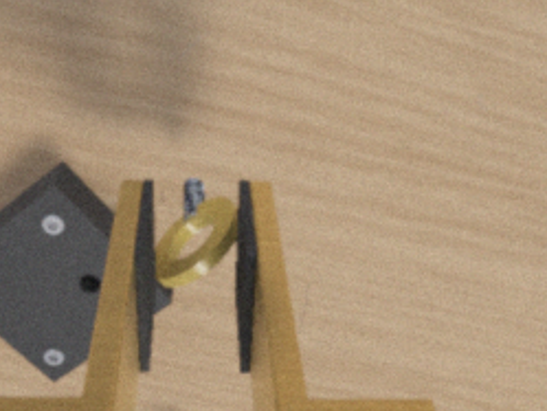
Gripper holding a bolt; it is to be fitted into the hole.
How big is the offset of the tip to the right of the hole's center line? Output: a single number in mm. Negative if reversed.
17.6
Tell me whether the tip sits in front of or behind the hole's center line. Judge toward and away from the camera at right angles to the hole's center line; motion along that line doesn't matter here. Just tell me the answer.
in front
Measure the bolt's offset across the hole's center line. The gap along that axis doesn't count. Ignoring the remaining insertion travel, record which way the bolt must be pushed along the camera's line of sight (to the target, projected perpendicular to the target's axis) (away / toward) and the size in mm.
Away, 23.6 mm
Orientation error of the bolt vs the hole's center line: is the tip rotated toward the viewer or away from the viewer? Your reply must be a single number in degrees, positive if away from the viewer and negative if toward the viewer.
-2
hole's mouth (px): (89, 284)
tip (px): (193, 186)
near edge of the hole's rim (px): (90, 274)
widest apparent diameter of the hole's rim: 22 px
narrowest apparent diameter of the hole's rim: 18 px
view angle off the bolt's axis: 29°
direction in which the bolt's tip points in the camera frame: [-0.02, -0.52, 0.85]
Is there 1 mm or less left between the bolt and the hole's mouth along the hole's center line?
yes
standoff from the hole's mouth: 0.2 mm
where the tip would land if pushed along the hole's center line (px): (193, 185)
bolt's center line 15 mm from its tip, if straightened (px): (194, 227)
